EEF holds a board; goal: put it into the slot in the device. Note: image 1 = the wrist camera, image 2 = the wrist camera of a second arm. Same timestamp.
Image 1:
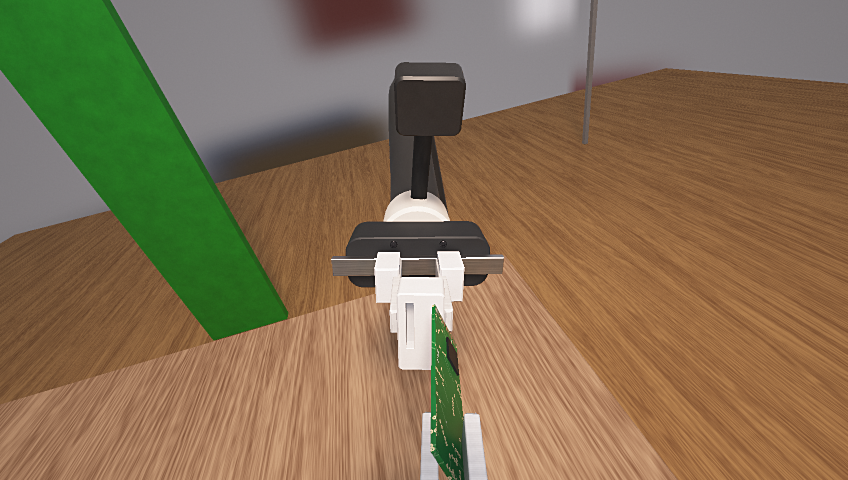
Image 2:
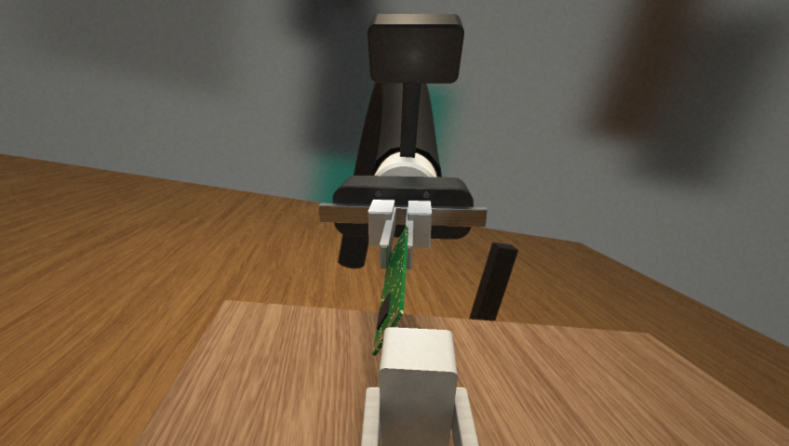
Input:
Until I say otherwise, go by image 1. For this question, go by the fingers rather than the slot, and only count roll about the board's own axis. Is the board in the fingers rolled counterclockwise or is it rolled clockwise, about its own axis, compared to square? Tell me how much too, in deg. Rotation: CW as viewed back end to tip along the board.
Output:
counterclockwise, 25°
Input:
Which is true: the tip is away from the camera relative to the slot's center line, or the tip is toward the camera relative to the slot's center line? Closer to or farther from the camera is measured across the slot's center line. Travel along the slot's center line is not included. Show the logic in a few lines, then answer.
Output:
Image 1: tip at [444, 325], slot at [409, 326]
Image 2: tip at [387, 335], slot at [431, 366]
Let g be the gap along the axis, d the offset away from image 1's camera, and s the offset to the right in image 1
s ≈ 16.1 mm
In image 1 it looks -2.2 mm out along the axis: 0.6 g + 0.8 d - 0.06 s = -2.2
In image 2 it looks 10.1 mm out along the axis: 0.78 g - 0.63 d + 0.04 s = 10.1
Solving: g = 6.8 mm, d = -6.6 mm
=> toward
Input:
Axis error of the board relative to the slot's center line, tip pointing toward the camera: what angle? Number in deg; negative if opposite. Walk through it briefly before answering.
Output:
If it were straight, the board would be seen about 36° from end-on
It's seen about 36° from end-on
Its back end leans 36 - 36 = 0°
=> 0
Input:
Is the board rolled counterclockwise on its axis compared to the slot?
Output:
yes
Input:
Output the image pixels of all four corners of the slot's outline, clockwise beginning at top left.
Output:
[405, 303], [413, 303], [413, 348], [406, 348]
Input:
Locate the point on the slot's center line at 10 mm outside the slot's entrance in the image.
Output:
[408, 340]
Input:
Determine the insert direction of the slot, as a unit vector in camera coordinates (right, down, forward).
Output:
[0.02, -0.37, 0.93]
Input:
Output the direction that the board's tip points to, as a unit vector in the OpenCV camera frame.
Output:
[0.02, -0.37, 0.93]
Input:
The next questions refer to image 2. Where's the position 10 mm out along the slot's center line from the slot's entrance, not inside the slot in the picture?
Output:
[430, 343]
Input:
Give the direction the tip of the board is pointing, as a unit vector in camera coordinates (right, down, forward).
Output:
[-0.06, 0.44, -0.90]
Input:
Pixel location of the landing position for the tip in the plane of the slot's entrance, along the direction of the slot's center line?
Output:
[385, 351]
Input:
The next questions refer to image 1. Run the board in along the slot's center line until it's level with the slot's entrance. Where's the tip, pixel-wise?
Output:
[444, 316]
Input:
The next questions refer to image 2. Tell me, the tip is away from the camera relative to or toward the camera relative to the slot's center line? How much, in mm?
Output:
toward, 6.2 mm
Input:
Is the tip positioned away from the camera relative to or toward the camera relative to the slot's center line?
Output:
toward
